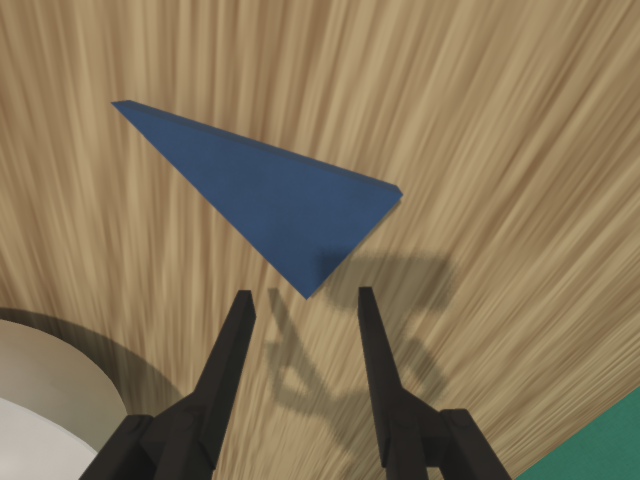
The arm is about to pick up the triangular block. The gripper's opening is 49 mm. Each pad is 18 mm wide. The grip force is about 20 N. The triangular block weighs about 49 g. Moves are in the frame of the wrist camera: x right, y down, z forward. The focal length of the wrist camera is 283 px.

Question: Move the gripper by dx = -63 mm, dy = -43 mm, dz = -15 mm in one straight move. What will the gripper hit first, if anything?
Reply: Nothing

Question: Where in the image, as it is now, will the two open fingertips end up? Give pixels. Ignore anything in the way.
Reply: (93, 208) and (210, 204)
